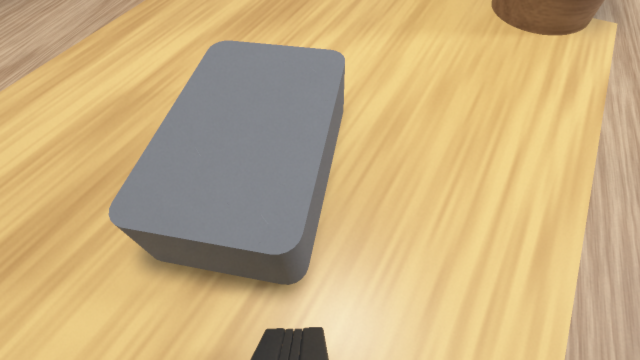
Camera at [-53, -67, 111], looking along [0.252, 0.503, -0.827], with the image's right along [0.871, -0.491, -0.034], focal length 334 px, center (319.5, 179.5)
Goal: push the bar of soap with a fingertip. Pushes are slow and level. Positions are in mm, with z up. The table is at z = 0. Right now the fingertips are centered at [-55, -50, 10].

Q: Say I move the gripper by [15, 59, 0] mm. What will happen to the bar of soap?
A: It slides along with almost no turn.
